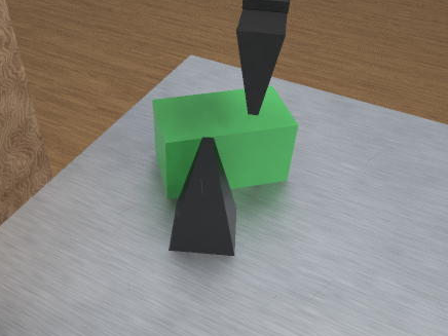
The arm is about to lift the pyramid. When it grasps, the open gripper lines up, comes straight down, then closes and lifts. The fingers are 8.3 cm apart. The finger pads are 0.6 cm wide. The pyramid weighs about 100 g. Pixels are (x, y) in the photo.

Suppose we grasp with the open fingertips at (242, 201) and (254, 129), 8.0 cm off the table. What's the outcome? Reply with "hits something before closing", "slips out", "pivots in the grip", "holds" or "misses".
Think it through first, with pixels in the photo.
Way in: clear.
Between the pads: nothing. They close 2.0 cm to the side of it.
Answer: misses
